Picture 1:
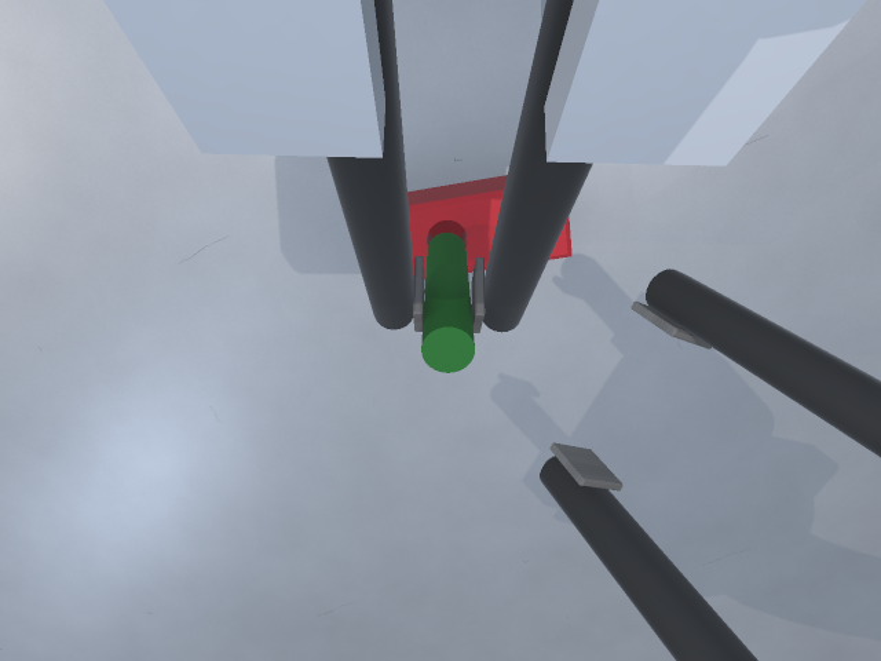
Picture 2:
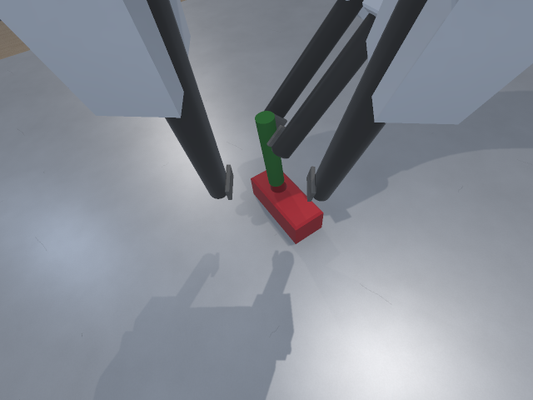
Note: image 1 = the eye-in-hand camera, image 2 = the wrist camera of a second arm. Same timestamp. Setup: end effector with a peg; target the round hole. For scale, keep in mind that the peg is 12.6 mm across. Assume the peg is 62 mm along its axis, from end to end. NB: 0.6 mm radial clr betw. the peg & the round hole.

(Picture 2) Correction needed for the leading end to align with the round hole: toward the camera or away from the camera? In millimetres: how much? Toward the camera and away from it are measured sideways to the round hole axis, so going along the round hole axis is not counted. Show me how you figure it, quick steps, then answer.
Picture 2: leading end at (276, 180), round hole at (278, 186)
Picture 1: leading end at (446, 251), round hole at (447, 240)
Let g be the gap along the axis, d the offset away from picture 2's camera, and s the offset to the right in picture 2
s ≈ -1.2 mm
In picture 2 it looks 4.8 mm out along the axis: 0.64 g + 0.76 d = 4.8
In picture 1 it looks -0.3 mm across the axis (right is positive): -0.92 d + 0.4 s = -0.3
Solving: g = 7.7 mm, d = -0.2 mm
Answer: 0.2 mm away
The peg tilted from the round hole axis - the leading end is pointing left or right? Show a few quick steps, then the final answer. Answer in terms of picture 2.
Leading end at (276, 180)
50 mm back along its center line: (267, 131)
If it were straight, that would be at (272, 130)
The difference has a component of 4.7 px left
At about 1.52 px/mm, that's 4.7 / 1.52 = 3.1 mm
Its tail end leans asin(3.1 / 50) = 4° that way, so its leading end points right
Answer: Right
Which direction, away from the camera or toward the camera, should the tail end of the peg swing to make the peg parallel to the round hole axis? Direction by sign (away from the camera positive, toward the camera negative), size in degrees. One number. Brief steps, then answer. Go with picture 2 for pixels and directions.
If it were straight, the peg would be seen about 41° from end-on
It's seen about 40° from end-on
Its tail end leans 41 - 40 = 1° toward the camera, so its leading end points away from the camera
Answer: +1
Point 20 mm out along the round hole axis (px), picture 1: (447, 259)
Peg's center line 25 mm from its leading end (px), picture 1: (447, 283)
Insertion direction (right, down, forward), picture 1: [0.00, -0.43, 0.90]
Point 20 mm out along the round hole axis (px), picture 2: (277, 169)
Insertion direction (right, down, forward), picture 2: [0.09, 0.60, 0.79]
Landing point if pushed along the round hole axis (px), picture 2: (277, 186)
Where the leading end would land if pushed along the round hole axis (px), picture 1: (446, 243)
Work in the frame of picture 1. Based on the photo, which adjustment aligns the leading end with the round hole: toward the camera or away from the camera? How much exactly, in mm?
1.2 mm toward
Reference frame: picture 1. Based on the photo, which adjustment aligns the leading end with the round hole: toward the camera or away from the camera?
Toward
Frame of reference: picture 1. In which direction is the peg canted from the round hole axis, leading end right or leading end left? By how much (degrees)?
0 degrees
